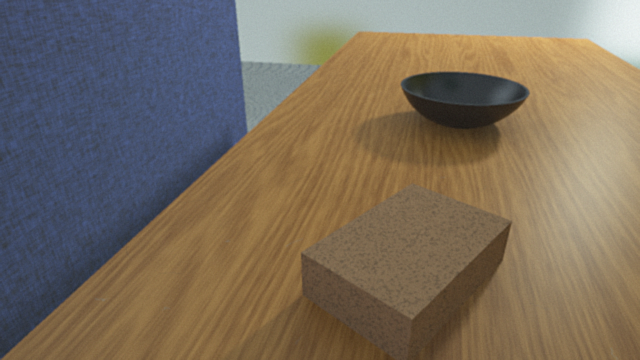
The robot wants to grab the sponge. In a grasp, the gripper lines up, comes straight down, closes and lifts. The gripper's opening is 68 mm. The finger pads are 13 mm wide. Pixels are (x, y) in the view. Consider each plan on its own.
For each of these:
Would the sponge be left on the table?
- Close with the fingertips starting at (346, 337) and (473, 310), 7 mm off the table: Yes
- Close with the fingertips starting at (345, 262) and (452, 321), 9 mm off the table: Yes
